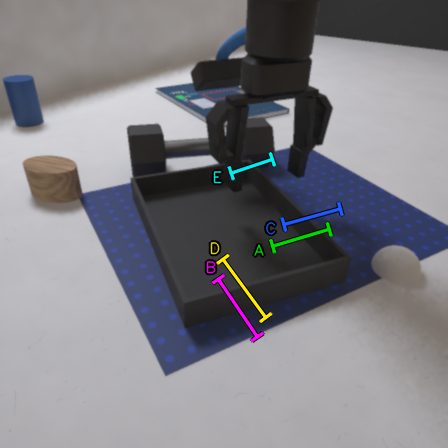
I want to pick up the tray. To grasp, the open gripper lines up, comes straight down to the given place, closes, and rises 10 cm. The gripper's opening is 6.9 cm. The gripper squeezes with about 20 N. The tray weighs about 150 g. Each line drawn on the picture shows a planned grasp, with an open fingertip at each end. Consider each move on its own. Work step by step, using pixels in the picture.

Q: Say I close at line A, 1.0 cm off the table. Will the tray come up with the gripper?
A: Open fingertips: (272, 246) and (329, 229)
Way in: clear.
The fingers overlap it by 1.7 cm from their tips.
Width at the pads: 0.5 cm
Once gripped, the pads press on it head-on.
Weight: about 150 g
Center of mass: (224, 228), 8.6 cm horizontally from the middle of where it's gripped
The pads can hold that.
Answer: Yes.

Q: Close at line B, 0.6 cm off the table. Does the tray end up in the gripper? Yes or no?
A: Open fingertips: (218, 279) and (257, 336)
Way in: clear.
The fingers overlap it by 2.2 cm from their tips.
Width at the pads: 0.4 cm
Once gripped, the pads press on it head-on.
Weight: about 150 g
Center of mass: (224, 228), 10.7 cm horizontally from the middle of where it's gripped
The pads can hold that.
Answer: Yes
